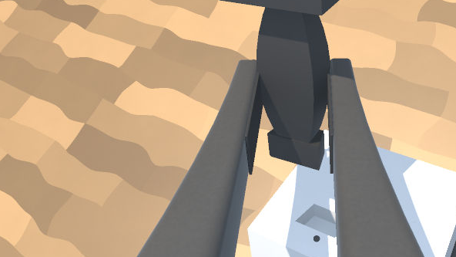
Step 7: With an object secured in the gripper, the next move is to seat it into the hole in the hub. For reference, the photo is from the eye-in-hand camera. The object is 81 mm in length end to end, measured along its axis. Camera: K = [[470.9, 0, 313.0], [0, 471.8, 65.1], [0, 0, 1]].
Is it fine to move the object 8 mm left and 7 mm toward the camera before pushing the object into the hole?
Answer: Not yet. That move goes the wrong way. Swing the object's rear end 4° toward the camera, pivoting on its tip. Twist it 3° clockwise, as seen from its rear end. Shift the object 8 mm right and 7 mm toward the camera. Then guide it straight in.
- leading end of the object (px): [299, 156]
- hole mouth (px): [327, 221]
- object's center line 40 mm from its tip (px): [291, 34]
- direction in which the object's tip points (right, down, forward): [0.04, 0.88, 0.48]
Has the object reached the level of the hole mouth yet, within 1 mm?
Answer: no
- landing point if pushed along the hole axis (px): [302, 205]
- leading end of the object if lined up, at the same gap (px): [326, 171]
